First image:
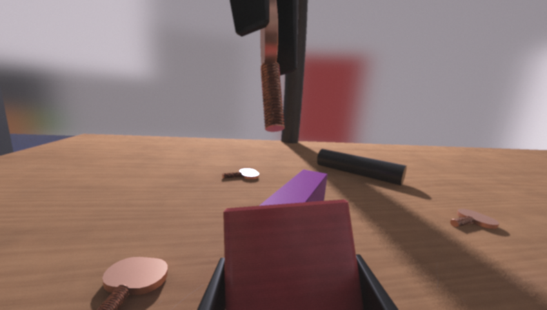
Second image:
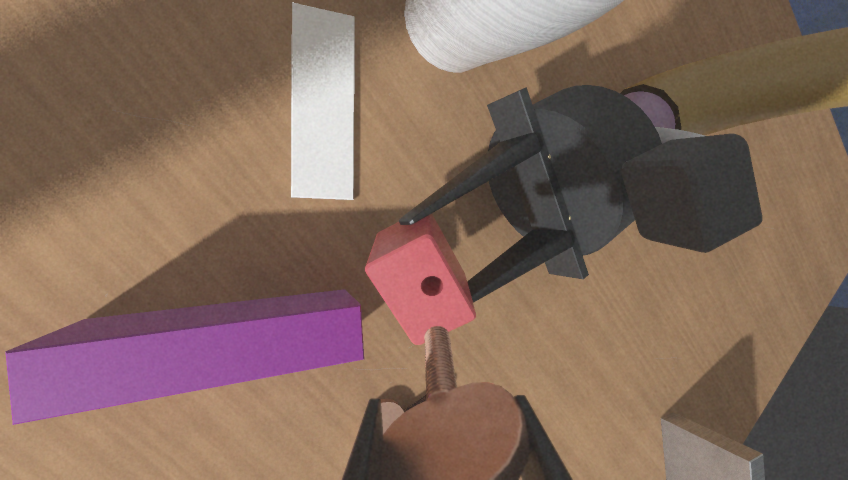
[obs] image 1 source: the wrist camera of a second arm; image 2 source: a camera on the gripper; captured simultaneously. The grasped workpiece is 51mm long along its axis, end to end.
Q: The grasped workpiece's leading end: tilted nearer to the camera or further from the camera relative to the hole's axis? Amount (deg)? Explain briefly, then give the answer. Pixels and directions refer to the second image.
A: If it were straight, the grasped workpiece would be seen about 35° from end-on
It's seen about 35° from end-on
Its rear end leans 35 - 35 = 0°
Answer: 0 degrees
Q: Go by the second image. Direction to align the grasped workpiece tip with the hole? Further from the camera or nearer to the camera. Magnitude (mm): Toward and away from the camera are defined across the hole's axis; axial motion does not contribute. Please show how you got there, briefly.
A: The second image: leading end at (437, 336), hole at (432, 286)
The first image: leading end at (274, 128), hole at (287, 203)
Let g be the gap along the axis, d the offset away from the second image's camera, and s the offset to the right in the second image
s ≈ 0.5 mm
In the second image it looks 15.4 mm out along the axis: 0.46 g + 0.89 d = 15.4
In the first image it looks 28.6 mm out along the axis: 1.0 g + 0.01 s = 28.6
Solving: g = 28.6 mm, d = 2.5 mm
Answer: 2.5 mm nearer
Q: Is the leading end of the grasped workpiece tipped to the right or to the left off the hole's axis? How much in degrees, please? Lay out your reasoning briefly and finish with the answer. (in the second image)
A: Leading end at (437, 336)
30 mm back along its center line: (443, 413)
If it were straight, that would be at (442, 413)
The difference has a component of 0.4 px to the right
At about 4.33 px/mm, that's 0.4 / 4.33 = 0.1 mm
Its rear end leans asin(0.1 / 30) = 0° that way
Answer: 0 degrees
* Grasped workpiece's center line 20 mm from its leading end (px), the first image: (271, 82)
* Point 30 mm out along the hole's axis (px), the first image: (281, 124)
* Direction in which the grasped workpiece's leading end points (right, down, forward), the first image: [0.07, 0.97, -0.22]
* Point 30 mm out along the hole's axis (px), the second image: (435, 331)
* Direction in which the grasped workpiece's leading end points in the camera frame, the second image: [-0.01, -0.34, 0.94]
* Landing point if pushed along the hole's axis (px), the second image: (433, 291)
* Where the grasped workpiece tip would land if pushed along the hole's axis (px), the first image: (280, 204)
